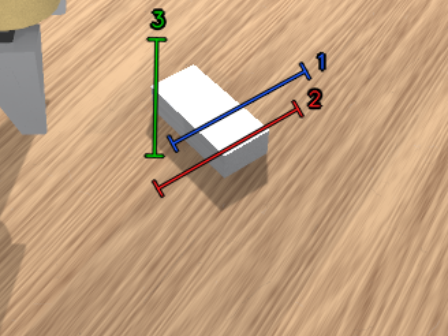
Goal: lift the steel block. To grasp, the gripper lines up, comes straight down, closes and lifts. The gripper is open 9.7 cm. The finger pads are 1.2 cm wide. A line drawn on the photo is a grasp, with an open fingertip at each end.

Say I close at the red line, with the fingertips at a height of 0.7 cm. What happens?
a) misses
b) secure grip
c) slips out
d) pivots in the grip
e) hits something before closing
b
